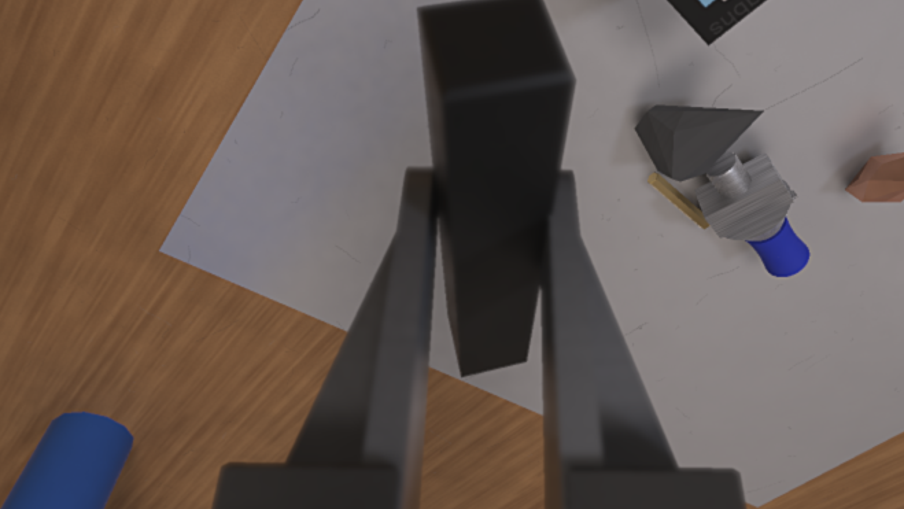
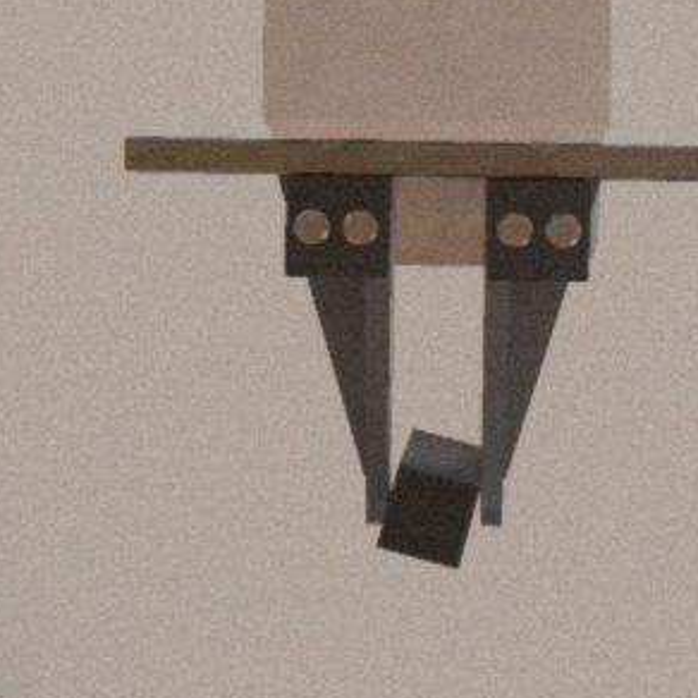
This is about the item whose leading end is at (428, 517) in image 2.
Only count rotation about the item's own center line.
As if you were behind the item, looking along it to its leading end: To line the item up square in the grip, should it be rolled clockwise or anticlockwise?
clockwise

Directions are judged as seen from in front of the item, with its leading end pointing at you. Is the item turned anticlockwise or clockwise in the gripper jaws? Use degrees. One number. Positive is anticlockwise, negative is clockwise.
-14

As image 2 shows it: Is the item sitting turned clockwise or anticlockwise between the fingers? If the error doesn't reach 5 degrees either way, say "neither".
clockwise

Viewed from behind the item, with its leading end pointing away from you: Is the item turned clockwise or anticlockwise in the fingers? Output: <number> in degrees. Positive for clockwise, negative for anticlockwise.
-14
